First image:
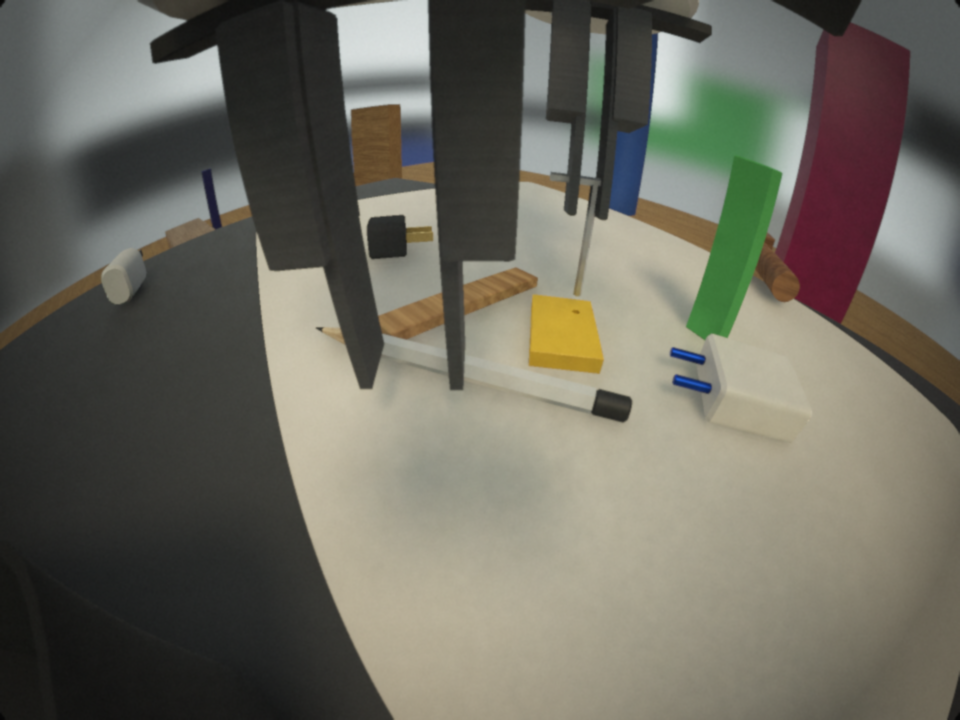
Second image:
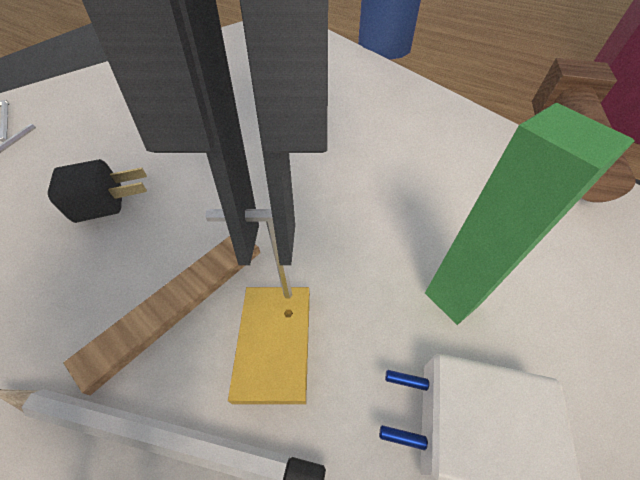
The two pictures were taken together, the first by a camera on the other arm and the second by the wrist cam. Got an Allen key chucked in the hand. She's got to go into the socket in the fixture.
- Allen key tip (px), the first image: (577, 295)
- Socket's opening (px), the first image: (576, 311)
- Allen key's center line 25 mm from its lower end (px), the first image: (585, 244)
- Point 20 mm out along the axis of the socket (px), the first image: (583, 272)
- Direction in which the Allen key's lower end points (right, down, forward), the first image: [-0.03, 0.79, 0.61]
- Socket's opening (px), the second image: (288, 313)
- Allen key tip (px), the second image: (288, 295)
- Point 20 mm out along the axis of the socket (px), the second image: (283, 292)
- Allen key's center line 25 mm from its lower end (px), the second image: (281, 265)
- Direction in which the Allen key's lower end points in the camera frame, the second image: [0.00, 0.59, 0.81]
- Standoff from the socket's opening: 5.7 mm
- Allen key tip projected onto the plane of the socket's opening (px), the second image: (289, 301)
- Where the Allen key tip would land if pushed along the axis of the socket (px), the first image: (575, 305)

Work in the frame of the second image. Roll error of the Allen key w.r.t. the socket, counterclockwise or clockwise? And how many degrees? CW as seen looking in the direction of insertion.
Can't tell exactly from this view: somewhere between 18 deg clockwise and 11 deg counterclockwise. A closer look or another angle would help.

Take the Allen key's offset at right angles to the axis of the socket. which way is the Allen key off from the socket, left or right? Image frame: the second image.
right

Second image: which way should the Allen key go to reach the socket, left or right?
left

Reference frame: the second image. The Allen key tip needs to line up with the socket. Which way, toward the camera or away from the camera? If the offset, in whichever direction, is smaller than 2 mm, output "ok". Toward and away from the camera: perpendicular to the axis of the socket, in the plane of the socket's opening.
Toward

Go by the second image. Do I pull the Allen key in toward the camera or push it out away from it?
Pull it in toward the camera, 5.6 mm.
